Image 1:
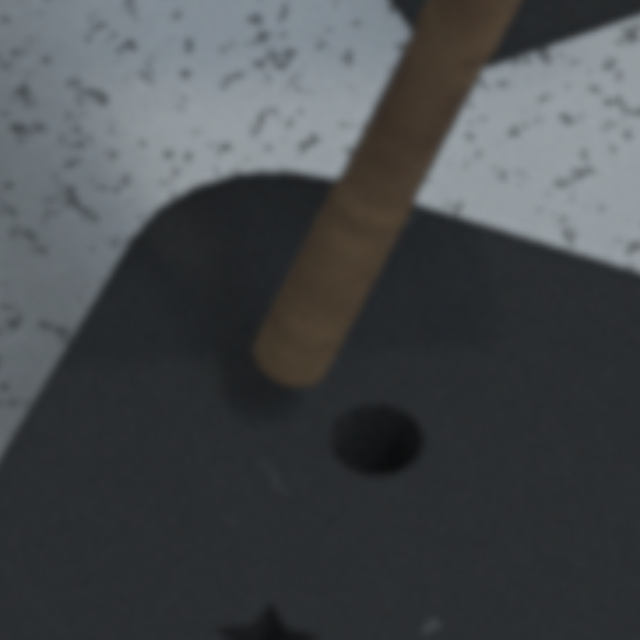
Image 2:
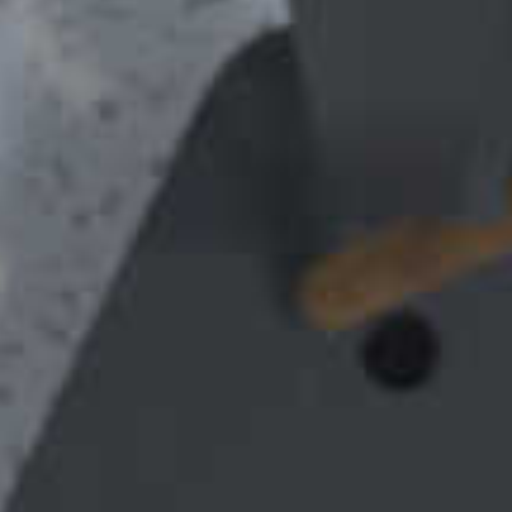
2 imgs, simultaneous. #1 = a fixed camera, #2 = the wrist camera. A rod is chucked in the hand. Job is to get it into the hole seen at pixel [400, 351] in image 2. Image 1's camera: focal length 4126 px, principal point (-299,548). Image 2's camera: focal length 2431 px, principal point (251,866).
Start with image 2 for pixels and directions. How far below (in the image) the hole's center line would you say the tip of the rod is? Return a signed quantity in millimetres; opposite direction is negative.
-3.0
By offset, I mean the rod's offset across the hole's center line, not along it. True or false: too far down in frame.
False
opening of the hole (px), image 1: (376,440)
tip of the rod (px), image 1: (289,359)
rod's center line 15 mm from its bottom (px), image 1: (375,191)
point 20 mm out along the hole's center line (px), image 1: (390,216)
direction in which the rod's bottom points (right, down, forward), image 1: [-0.22, 0.61, 0.76]
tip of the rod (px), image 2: (329,297)
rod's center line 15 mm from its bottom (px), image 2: (410,256)
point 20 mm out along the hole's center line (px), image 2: (420,306)
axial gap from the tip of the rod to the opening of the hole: 4.3 mm
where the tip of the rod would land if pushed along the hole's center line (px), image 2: (327,307)
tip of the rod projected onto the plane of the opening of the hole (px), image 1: (287,405)
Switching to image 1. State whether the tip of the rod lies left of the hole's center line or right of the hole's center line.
left
